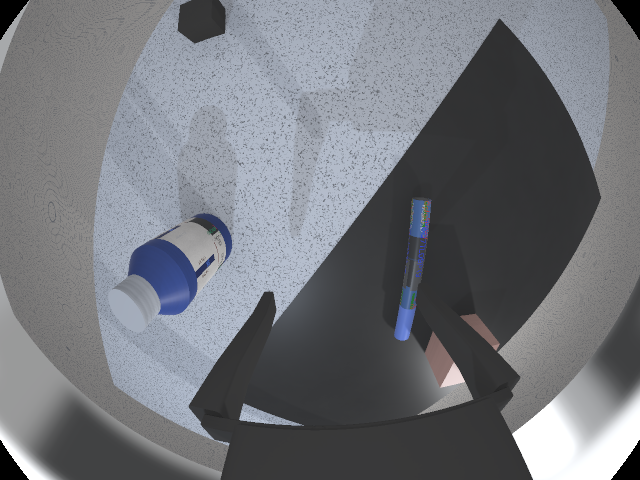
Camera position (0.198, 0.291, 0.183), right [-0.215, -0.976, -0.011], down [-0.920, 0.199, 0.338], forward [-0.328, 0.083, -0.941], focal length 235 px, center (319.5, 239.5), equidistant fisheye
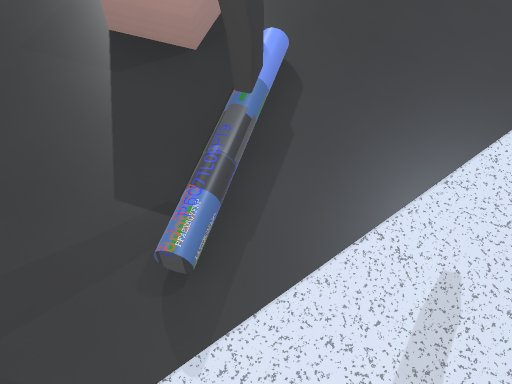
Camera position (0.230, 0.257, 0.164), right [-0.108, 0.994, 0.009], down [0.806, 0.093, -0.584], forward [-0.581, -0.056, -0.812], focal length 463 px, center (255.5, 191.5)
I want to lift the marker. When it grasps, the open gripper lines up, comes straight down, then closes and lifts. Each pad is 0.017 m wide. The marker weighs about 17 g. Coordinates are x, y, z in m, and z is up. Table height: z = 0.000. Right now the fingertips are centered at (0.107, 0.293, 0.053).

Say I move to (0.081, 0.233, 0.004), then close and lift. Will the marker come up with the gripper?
Yes
